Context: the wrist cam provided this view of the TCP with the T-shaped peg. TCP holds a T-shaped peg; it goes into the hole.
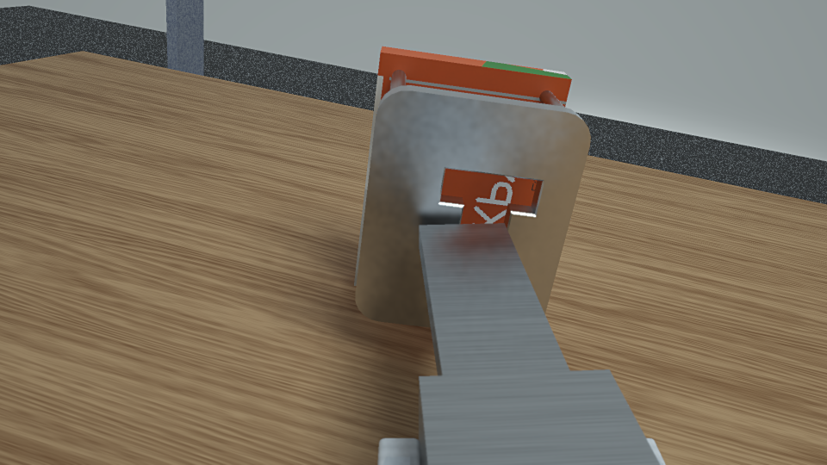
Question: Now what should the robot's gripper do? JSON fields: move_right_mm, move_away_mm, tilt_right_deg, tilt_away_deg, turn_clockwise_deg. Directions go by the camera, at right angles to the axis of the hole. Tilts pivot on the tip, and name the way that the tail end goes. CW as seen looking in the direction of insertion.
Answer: {"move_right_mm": 10.2, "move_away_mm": -10.9, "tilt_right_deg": -3, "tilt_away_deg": -1, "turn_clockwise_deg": 8}

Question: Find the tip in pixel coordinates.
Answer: [460, 261]

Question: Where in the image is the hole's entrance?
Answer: [485, 219]

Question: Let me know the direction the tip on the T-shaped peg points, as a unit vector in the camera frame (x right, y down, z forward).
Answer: [-0.06, -0.43, 0.90]

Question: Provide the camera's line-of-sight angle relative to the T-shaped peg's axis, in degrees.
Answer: 29 deg

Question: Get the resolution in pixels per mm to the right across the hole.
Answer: 3.2

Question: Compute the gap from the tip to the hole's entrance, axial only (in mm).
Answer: 4.0 mm

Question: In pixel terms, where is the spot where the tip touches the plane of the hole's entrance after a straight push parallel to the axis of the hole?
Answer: [459, 256]

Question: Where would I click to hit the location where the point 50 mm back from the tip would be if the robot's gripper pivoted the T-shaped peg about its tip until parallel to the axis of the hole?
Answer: [474, 357]

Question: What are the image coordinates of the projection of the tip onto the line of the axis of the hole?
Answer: [486, 225]
